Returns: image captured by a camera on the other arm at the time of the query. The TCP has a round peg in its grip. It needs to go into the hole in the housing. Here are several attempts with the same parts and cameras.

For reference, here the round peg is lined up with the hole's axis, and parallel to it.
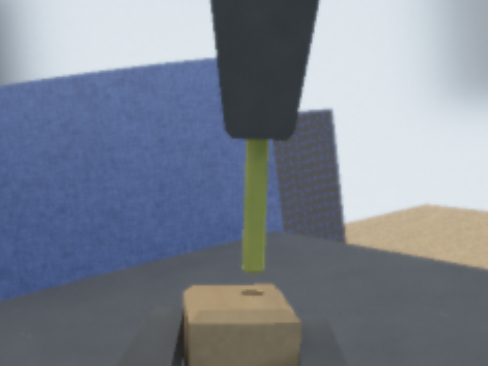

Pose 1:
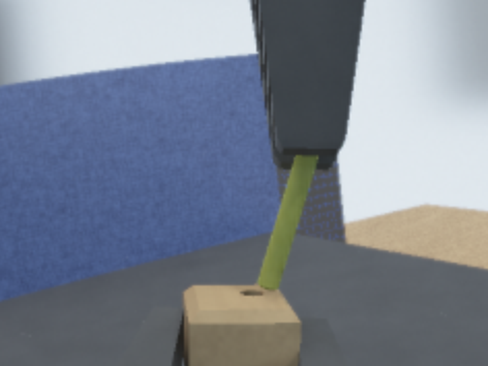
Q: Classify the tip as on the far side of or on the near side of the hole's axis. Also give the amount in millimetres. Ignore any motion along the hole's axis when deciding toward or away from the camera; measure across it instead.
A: 0 mm

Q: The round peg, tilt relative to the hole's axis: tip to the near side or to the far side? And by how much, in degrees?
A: 2° to the near side

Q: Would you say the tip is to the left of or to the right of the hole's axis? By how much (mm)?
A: 3 mm right

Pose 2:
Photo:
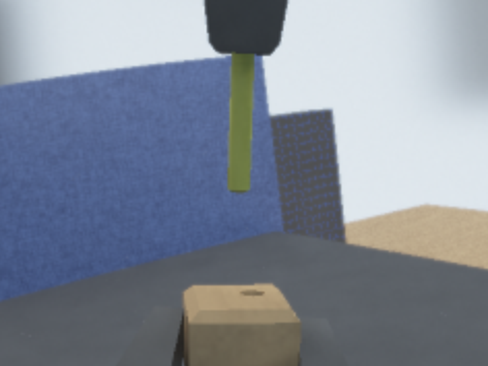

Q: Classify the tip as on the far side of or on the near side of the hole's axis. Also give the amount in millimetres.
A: 1 mm to the near side

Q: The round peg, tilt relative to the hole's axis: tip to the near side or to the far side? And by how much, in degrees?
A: 2° to the far side

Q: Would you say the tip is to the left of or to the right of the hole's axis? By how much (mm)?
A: 3 mm left

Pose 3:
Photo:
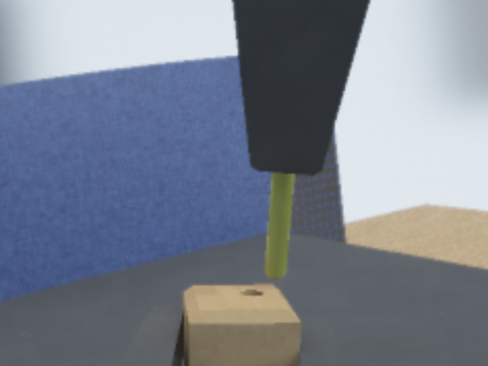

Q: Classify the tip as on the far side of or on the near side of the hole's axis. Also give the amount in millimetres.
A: 5 mm to the far side

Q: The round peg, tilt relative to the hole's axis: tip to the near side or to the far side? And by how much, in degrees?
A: 20° to the far side

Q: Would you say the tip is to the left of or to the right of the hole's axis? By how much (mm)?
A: 4 mm right

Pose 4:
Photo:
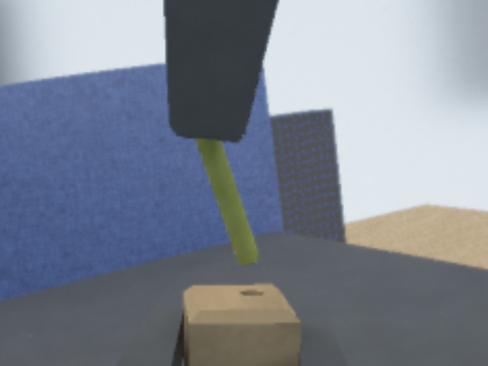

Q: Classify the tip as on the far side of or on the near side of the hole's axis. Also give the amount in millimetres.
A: 1 mm to the near side

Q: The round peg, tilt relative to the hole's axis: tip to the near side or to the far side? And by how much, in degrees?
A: 19° to the far side

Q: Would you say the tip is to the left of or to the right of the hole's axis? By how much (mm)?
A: 1 mm left

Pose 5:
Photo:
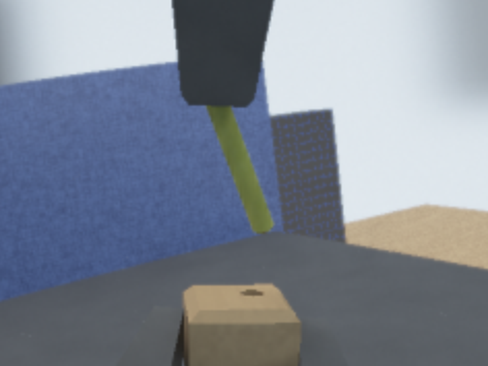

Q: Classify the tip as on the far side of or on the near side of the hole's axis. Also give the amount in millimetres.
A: 1 mm to the far side

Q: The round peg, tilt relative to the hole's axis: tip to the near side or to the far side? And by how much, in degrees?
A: 15° to the far side

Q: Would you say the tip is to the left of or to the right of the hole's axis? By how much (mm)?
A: 2 mm right
